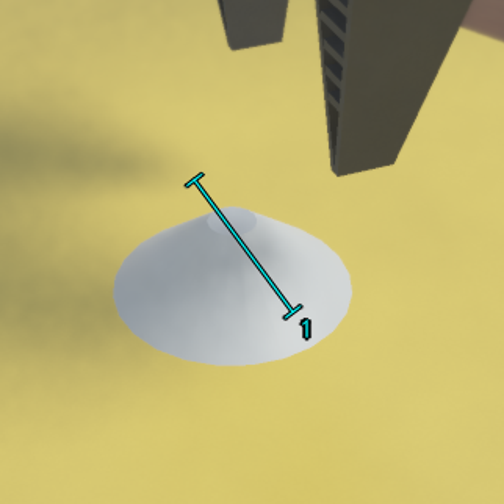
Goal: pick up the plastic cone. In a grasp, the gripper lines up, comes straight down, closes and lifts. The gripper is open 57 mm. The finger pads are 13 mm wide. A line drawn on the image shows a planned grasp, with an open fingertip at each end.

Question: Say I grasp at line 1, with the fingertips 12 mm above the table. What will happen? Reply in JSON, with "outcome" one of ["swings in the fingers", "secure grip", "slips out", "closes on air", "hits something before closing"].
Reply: {"outcome": "slips out"}
